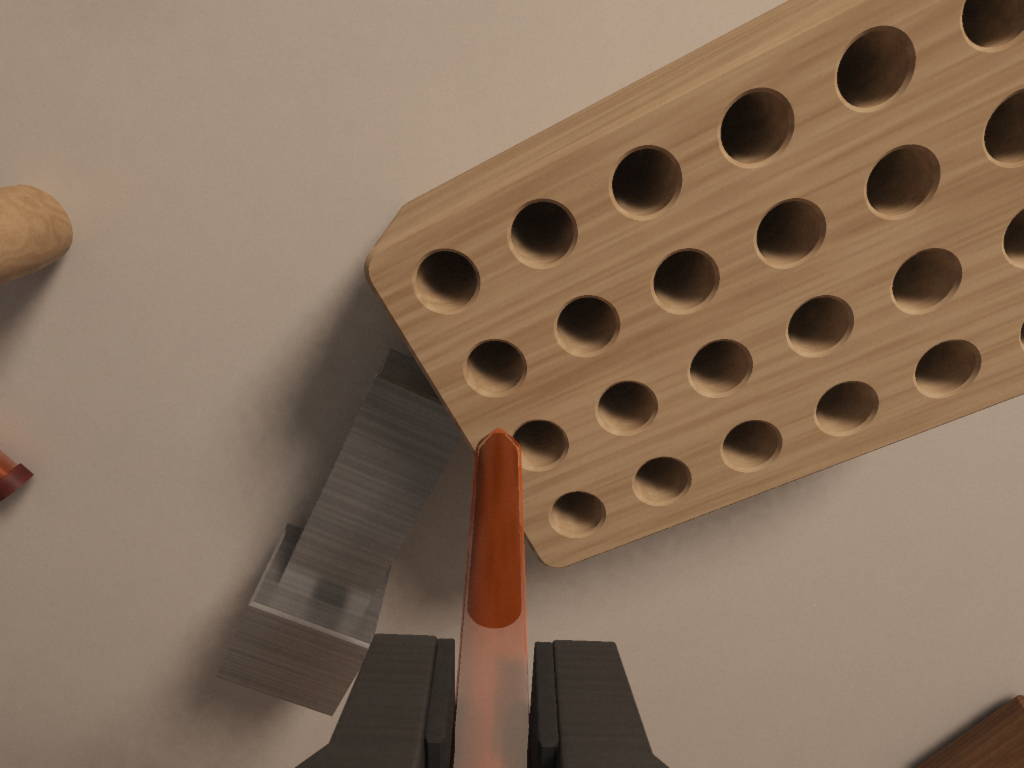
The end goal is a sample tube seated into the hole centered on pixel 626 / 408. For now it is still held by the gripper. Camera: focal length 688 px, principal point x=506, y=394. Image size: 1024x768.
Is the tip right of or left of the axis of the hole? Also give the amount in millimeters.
30.5 mm left
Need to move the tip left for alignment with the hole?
No
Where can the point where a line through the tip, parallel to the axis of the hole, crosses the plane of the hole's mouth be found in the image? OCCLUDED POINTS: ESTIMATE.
x=499, y=419
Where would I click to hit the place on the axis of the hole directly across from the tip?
x=630, y=421
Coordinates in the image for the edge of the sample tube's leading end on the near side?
x=498, y=427
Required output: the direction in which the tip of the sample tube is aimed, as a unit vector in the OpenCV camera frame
[0.00, -0.45, 0.89]
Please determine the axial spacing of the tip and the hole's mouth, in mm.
6.3
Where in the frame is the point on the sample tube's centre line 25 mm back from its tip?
x=497, y=494
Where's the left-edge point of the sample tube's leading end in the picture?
x=493, y=433
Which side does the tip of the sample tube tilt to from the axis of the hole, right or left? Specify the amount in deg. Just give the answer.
1° left
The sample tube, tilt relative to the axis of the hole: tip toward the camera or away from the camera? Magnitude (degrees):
0°
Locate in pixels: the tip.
x=498, y=432
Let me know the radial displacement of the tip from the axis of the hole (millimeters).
30.5
